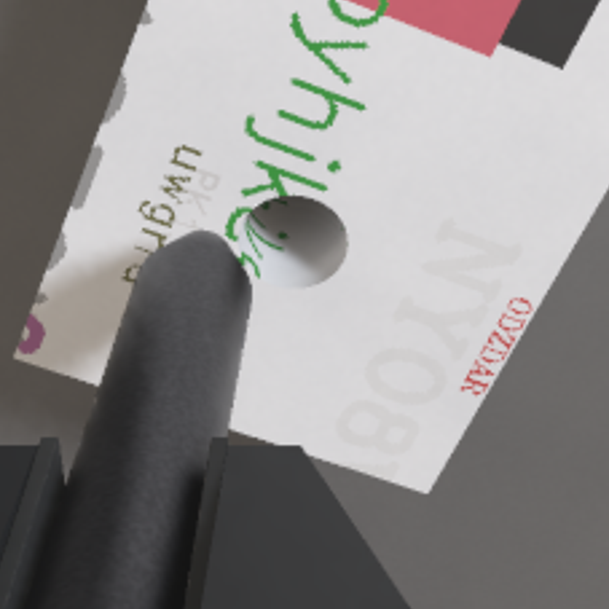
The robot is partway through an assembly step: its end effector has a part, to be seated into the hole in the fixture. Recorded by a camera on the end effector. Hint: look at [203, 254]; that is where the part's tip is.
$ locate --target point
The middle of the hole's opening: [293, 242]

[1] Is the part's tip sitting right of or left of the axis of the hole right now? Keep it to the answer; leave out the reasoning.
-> left
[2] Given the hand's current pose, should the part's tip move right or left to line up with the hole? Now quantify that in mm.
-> right, 7.1 mm
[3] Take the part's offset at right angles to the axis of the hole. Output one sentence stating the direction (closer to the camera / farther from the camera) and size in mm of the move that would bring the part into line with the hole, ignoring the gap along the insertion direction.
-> Move it 1.1 mm farther from the camera.
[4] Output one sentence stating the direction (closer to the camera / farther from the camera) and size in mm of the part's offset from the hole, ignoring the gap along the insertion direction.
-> The part is 1.1 mm closer to the camera.
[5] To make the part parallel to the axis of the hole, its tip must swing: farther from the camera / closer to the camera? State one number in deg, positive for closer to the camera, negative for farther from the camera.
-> 1
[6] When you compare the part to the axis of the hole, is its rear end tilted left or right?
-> left
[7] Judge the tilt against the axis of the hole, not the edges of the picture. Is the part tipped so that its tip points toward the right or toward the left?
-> Its tip points toward the right.
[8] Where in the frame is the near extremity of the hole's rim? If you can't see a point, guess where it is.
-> [300, 195]
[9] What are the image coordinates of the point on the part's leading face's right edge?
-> [231, 258]
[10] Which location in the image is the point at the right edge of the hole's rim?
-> [347, 250]
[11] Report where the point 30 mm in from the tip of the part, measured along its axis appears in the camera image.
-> [133, 525]
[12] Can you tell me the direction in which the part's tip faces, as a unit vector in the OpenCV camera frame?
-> [0.02, -0.43, 0.90]
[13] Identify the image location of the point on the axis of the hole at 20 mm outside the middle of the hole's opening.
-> [278, 396]
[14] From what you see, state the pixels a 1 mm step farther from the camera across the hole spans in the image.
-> 10.2
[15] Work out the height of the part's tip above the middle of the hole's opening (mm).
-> 5.1 mm
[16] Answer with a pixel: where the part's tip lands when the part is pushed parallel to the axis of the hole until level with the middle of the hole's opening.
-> [210, 220]
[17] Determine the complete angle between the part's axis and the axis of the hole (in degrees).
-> 2°
